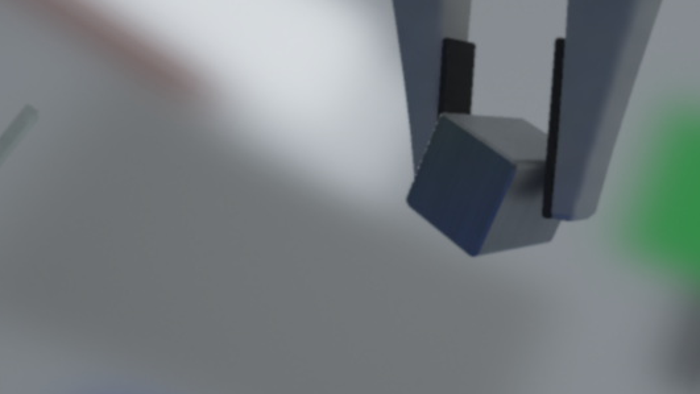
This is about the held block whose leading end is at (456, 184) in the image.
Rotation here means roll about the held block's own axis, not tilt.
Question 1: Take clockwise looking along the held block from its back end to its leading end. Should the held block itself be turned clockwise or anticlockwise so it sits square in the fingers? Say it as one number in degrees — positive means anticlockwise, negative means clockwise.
-24
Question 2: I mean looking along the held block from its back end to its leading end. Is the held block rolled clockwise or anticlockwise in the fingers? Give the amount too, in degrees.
Anticlockwise, 24°
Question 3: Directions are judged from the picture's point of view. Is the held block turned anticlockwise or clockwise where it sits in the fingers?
Clockwise
